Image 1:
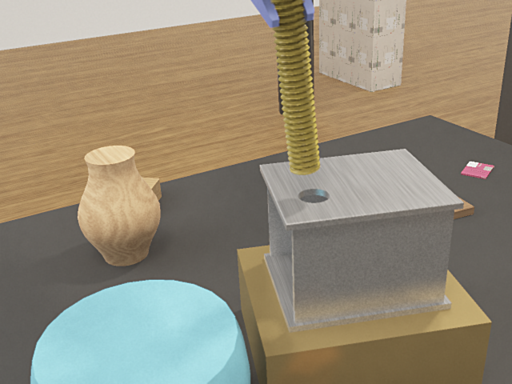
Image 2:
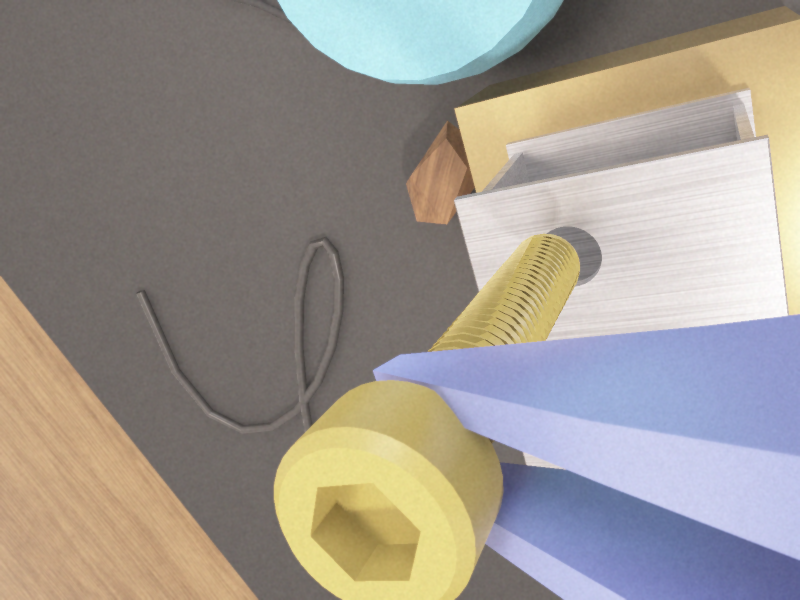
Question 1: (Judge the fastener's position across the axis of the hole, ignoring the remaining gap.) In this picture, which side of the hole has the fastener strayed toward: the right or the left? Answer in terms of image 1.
It has strayed toward the left.
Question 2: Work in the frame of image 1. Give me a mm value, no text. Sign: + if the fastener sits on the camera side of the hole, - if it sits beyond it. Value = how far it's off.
2.7
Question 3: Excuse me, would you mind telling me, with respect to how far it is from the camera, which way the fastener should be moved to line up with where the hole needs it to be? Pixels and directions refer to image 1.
Farther from the camera
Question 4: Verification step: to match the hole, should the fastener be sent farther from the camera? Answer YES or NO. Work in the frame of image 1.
YES
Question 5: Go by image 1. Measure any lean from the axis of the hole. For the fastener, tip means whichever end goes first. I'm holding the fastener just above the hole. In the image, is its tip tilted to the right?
Yes
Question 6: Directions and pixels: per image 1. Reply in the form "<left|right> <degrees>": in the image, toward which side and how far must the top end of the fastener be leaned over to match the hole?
right 5
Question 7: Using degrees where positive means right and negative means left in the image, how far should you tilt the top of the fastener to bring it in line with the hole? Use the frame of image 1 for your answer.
5°
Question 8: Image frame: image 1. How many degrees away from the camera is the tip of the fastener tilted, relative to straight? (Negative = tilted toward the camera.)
2°
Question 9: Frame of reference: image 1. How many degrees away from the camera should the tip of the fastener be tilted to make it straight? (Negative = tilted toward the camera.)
-2°
